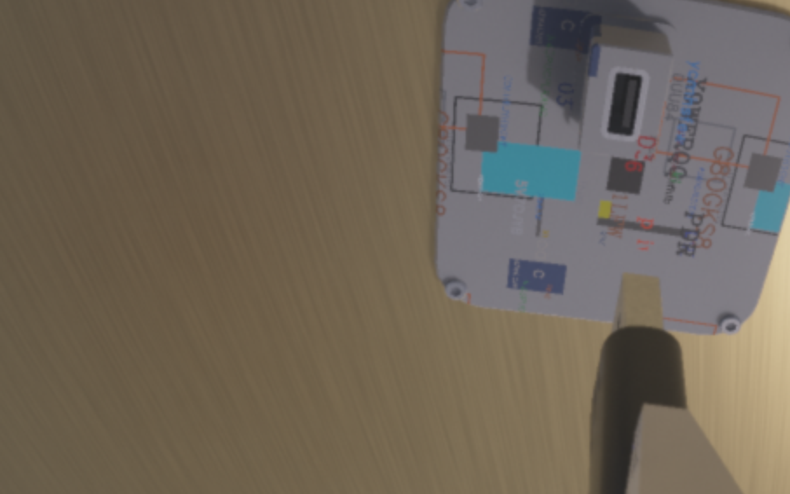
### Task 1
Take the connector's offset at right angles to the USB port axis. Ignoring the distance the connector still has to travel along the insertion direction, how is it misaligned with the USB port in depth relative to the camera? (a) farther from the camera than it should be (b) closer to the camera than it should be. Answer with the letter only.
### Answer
a
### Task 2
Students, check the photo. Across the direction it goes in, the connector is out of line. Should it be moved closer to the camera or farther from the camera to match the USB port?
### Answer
Closer
